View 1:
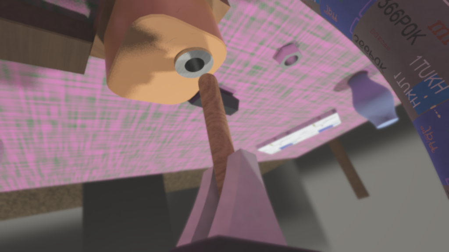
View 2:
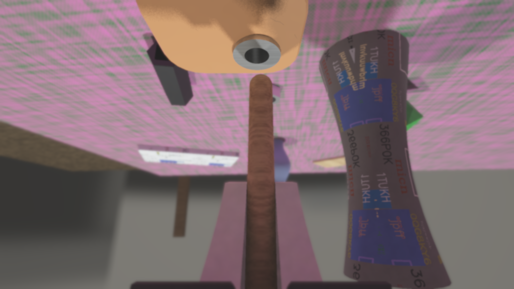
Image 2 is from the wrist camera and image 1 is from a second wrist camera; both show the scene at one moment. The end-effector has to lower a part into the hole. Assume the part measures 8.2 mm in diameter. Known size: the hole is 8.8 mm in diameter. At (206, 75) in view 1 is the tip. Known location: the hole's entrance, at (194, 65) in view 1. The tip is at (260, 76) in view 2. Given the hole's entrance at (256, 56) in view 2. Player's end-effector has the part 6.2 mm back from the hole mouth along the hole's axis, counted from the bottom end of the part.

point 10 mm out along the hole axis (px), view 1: (200, 83)
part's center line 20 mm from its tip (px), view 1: (214, 114)
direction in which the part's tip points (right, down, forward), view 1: [-0.21, -0.86, 0.47]
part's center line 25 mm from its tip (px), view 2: (260, 140)
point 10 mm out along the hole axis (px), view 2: (256, 81)
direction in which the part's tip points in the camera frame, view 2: [0.00, -0.92, 0.39]
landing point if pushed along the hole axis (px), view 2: (260, 62)
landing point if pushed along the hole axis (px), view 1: (202, 65)
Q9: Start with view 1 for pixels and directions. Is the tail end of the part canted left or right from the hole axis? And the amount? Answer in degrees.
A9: 4 degrees left
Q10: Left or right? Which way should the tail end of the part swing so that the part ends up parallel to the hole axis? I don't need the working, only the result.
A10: right
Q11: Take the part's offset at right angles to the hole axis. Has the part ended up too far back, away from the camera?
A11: Yes
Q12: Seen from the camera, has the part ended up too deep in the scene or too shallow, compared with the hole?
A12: Too deep
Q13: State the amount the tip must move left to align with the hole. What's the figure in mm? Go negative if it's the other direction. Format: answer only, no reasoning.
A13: 3.4
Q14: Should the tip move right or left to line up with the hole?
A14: left
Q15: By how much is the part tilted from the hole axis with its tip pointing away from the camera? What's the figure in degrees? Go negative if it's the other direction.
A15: 4
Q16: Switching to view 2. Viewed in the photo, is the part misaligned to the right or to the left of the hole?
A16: Right
